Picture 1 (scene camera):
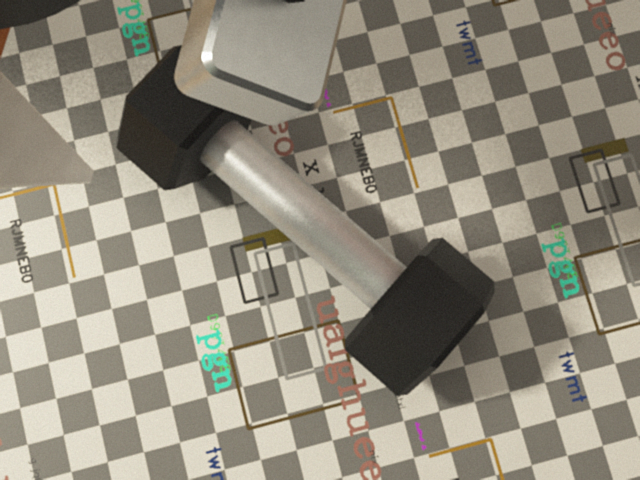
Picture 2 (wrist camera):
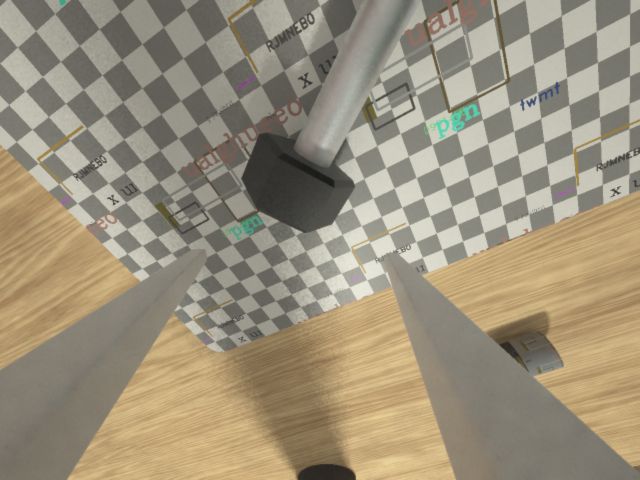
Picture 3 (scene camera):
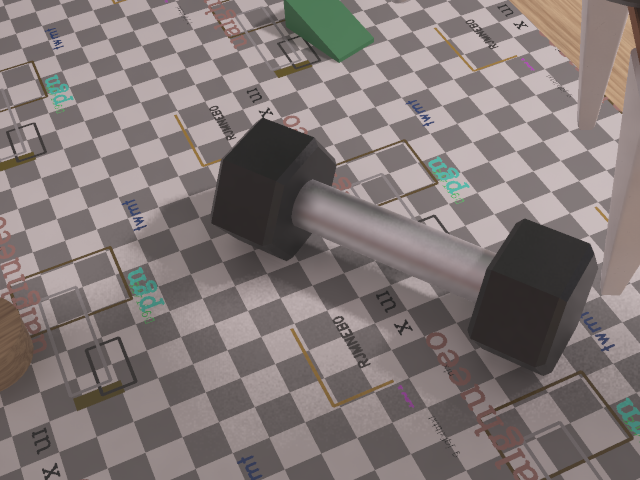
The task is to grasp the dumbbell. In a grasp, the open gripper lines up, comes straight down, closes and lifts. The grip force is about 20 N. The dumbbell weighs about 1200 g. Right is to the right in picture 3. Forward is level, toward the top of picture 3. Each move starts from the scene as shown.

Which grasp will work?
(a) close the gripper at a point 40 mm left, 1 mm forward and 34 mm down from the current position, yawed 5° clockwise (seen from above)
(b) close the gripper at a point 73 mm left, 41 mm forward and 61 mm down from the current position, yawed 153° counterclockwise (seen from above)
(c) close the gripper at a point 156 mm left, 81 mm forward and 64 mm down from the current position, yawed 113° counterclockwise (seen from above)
(b)
